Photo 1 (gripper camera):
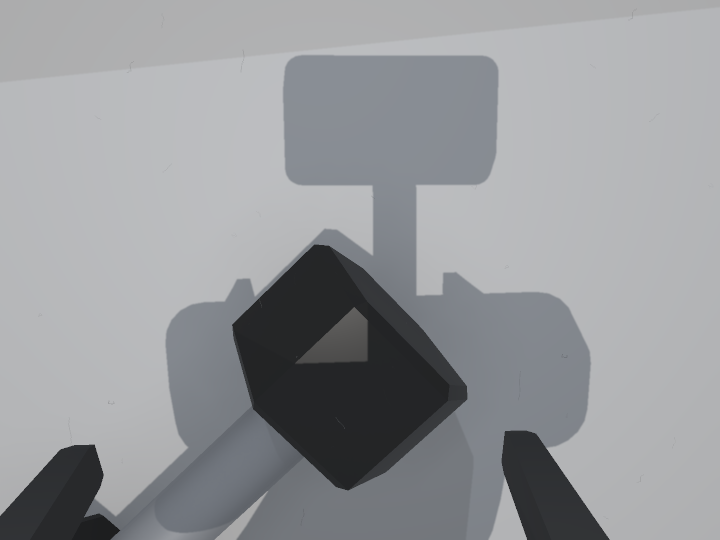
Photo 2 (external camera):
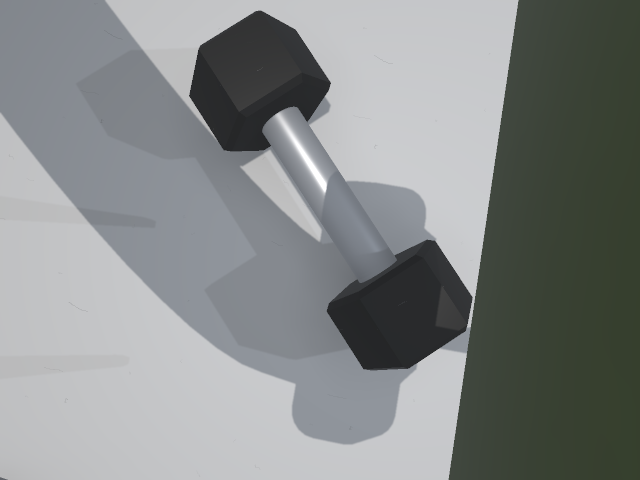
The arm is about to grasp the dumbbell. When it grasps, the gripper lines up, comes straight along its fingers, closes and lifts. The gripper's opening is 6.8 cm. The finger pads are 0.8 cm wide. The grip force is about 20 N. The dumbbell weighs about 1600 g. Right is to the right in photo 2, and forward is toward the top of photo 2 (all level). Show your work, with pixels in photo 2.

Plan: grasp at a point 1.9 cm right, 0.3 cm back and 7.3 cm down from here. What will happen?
Open fingertips: [454, 365] and [473, 238]
Their height above the table: 3.7 cm
Way in: clear.
The fingers overlap it by 2.7 cm from their tips.
They meet a corner or a slope.
That's too steep for friction to hold.
Answer: It slips out of the fingers as they lift.
